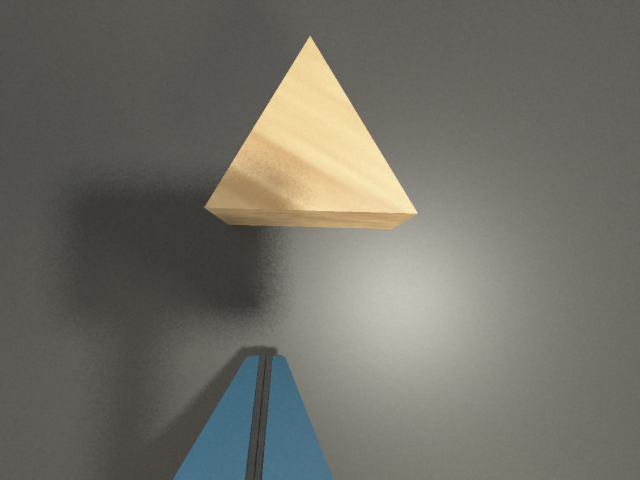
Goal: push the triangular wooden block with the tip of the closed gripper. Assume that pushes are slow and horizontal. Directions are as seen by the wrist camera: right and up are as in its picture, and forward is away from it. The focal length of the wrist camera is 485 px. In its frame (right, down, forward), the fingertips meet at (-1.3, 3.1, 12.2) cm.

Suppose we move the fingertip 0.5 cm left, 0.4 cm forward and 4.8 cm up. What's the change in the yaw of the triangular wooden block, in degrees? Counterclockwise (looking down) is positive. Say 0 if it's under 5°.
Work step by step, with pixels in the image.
The push goes from (266, 361) to (250, 174).
In the image, it goes mostly up.
The center of mass is at (310, 168).
The push's line passes left of the center of mass.
Pushing up, left of the center of mass, turns it clockwise.
Answer: -30
